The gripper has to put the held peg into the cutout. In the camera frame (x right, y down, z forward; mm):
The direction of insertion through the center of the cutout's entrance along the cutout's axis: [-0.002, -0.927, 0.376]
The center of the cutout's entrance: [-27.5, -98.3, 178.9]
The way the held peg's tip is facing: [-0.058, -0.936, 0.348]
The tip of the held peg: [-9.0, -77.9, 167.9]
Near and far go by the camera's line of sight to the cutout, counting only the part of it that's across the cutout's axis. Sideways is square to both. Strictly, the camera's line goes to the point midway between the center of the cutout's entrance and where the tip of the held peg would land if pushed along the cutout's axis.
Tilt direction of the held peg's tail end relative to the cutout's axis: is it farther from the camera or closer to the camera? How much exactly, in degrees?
Farther, 1°
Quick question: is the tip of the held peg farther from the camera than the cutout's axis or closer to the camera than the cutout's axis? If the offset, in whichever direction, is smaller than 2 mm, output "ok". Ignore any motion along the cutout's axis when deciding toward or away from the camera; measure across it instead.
Closer
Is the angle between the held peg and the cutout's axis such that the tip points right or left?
Left
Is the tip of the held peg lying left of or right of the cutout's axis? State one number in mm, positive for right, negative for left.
+17.9
